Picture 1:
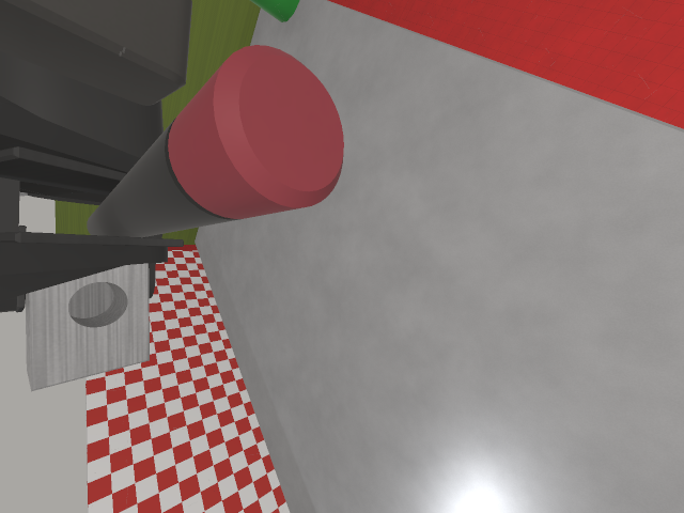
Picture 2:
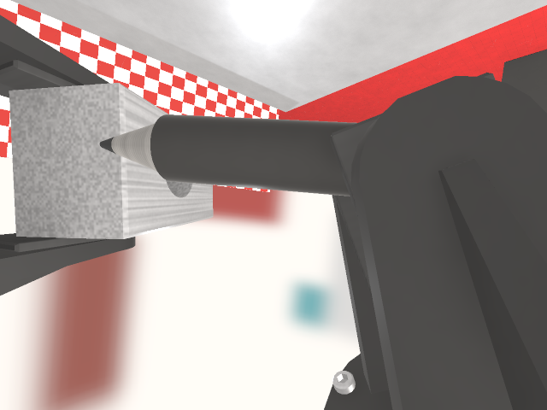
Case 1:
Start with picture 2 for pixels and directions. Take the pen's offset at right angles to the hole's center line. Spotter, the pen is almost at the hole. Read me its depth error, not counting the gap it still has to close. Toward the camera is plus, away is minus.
+25.5 mm
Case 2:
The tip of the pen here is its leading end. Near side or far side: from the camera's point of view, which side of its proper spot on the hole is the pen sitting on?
Near side
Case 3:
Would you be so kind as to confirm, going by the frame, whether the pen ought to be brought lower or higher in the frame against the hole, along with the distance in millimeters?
Lower, 5.9 mm
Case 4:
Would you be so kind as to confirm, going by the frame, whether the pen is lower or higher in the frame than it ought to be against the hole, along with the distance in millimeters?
Higher, 5.9 mm
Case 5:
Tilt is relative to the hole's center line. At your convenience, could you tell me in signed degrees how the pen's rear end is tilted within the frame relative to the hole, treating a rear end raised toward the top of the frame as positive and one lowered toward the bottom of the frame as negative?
-5°
